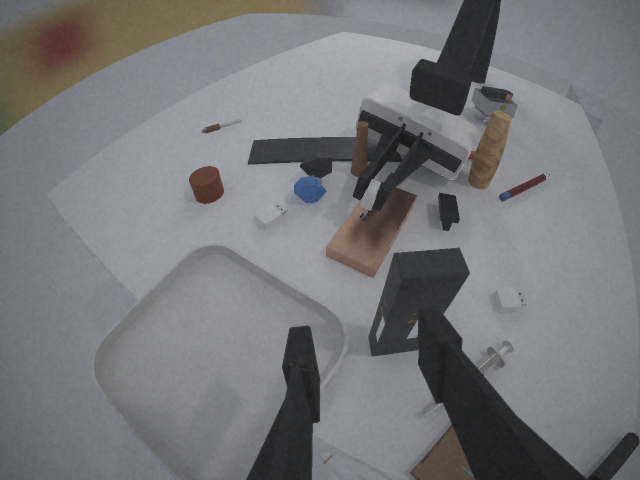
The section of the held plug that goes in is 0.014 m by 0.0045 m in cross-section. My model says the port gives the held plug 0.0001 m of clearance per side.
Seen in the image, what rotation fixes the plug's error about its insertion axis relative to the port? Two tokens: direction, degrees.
clockwise 9

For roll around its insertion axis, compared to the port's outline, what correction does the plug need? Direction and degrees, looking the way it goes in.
Clockwise 9°

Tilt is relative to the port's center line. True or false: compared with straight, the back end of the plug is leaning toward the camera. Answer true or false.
true

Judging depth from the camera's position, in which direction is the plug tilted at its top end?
Toward the camera's position

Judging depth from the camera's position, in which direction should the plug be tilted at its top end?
Away from the camera's position

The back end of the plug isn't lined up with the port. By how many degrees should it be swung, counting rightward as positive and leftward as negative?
-9°

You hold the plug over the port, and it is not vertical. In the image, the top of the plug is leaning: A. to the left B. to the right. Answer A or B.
B
